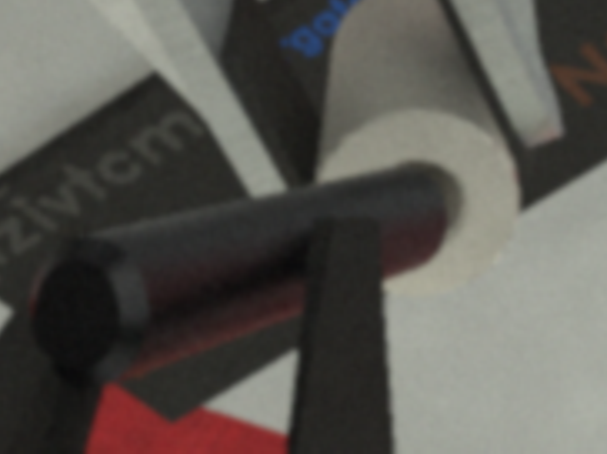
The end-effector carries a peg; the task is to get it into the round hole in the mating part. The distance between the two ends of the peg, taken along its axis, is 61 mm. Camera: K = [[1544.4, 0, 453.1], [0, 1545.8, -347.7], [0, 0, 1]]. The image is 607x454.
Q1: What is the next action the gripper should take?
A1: Tilt the peg's tail end 25° right and 25° farther from the camera, pivoting on its tip. Shift the peg 1.0 mm right and 7.4 mm farther from the camera. Then slide it straight in.
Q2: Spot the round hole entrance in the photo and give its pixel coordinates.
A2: [416, 205]
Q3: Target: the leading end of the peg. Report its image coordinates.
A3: [407, 216]
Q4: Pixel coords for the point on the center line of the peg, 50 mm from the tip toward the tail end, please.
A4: [157, 290]
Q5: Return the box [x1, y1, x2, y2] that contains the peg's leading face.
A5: [375, 178, 440, 254]
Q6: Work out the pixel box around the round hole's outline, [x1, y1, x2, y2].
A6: [370, 163, 462, 247]
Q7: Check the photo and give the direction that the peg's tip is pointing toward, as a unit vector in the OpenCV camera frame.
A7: [0.40, 0.20, 0.90]
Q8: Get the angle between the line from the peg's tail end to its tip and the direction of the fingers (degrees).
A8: 34°
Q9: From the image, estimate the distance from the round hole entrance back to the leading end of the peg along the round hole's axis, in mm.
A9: 14.0 mm
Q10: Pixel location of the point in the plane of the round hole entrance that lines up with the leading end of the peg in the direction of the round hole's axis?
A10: [409, 150]
